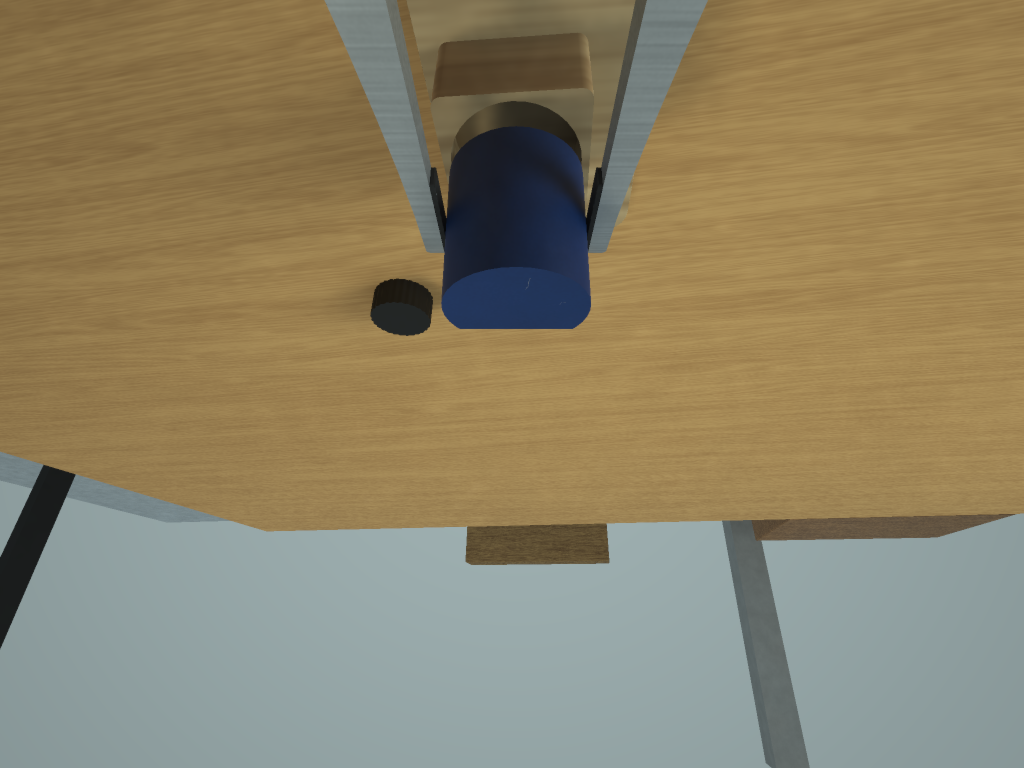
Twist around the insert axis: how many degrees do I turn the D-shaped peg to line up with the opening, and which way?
4°, counterclockwise
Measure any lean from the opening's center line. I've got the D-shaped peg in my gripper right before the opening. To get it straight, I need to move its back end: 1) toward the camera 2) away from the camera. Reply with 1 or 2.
1
